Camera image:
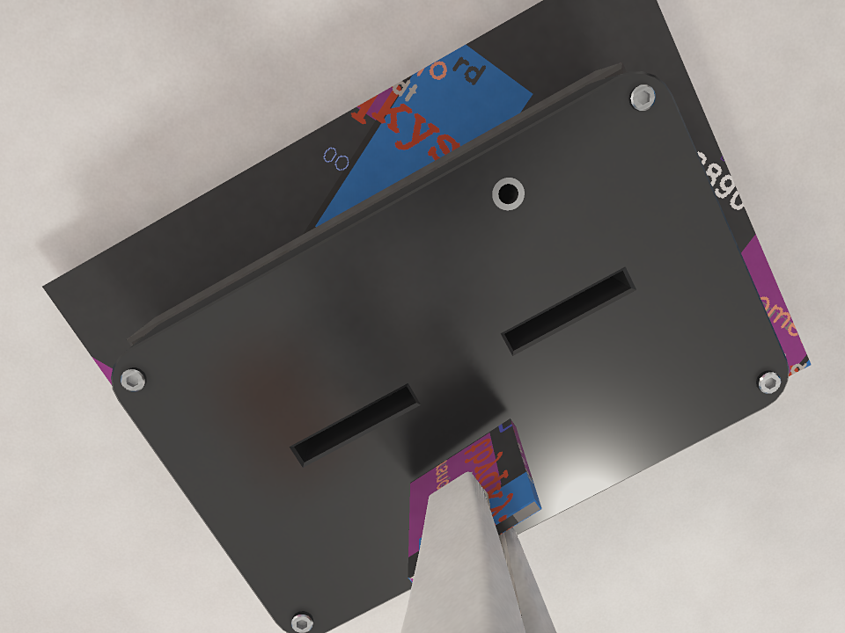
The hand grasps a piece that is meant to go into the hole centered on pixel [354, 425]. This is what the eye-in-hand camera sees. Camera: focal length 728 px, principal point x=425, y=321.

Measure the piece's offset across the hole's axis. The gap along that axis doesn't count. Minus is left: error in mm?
21 mm
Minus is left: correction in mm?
-21 mm
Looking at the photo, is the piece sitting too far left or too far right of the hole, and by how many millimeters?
Too far right, 21 mm
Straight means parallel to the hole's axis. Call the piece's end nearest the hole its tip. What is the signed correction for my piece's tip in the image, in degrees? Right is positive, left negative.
-3°
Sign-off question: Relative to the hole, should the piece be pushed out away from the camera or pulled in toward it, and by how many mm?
In toward the camera, 7 mm
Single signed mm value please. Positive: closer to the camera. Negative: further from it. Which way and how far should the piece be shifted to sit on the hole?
7
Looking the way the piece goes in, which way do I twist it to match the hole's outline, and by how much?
Clockwise, 6°
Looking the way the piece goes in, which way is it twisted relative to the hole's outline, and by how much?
Counterclockwise, 6°
